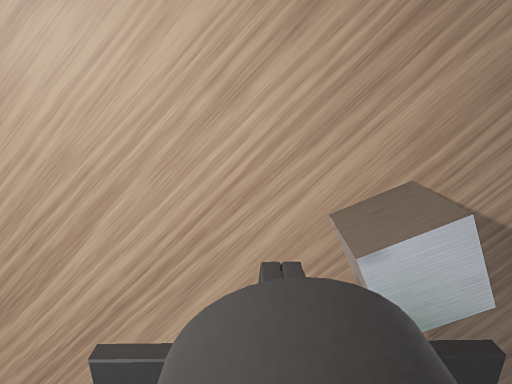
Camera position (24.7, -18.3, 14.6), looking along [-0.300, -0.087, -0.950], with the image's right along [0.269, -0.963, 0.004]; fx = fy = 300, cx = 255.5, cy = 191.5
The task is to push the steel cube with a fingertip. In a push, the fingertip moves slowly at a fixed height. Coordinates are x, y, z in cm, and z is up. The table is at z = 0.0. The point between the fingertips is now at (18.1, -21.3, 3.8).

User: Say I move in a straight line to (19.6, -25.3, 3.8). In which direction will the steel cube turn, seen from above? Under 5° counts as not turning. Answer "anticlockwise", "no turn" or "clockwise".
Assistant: clockwise
